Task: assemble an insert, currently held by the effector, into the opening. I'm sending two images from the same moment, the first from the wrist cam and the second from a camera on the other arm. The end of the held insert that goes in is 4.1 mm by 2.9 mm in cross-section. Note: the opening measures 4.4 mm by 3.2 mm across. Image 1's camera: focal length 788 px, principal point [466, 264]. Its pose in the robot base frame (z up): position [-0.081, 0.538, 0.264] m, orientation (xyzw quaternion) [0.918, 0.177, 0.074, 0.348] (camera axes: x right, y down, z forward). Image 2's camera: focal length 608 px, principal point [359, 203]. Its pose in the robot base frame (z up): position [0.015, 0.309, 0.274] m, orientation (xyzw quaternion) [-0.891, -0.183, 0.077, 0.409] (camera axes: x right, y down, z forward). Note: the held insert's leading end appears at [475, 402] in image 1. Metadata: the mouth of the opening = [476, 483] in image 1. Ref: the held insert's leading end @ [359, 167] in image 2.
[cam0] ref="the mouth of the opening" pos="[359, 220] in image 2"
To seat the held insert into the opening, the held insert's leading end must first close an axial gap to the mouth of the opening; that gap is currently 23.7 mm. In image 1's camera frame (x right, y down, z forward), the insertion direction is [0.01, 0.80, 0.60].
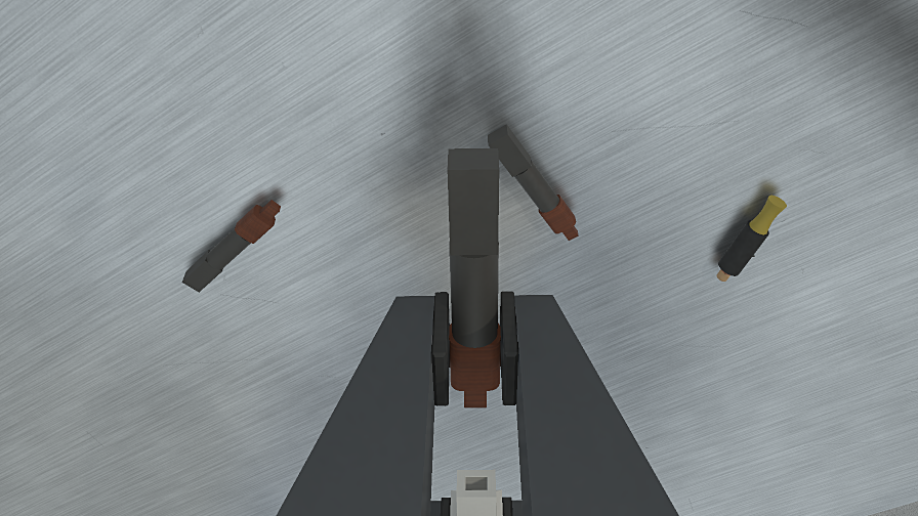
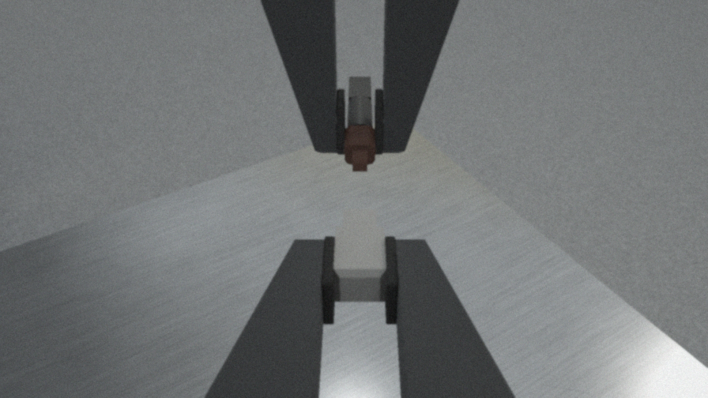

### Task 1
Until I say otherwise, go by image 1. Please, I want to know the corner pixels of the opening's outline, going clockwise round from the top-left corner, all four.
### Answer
[465, 476], [486, 476], [487, 489], [465, 489]

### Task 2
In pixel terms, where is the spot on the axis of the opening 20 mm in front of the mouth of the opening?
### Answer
[475, 416]

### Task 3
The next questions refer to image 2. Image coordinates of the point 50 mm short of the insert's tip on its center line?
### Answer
[359, 86]

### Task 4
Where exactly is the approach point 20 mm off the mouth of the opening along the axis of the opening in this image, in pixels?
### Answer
[359, 174]

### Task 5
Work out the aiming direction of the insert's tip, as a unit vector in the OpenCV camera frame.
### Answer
[0.00, 0.60, -0.80]

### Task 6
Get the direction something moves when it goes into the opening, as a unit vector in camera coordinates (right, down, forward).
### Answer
[0.00, 0.59, -0.81]

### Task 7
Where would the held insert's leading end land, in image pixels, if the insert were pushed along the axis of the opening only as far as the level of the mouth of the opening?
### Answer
[359, 220]

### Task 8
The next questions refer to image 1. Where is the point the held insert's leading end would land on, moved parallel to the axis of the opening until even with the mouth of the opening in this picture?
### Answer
[476, 482]

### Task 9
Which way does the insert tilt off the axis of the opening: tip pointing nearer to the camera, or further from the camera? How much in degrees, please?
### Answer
0°

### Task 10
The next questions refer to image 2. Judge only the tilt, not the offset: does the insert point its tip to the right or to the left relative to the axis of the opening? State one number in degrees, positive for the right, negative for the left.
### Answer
0

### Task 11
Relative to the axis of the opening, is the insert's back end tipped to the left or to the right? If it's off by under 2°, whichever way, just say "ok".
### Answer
ok
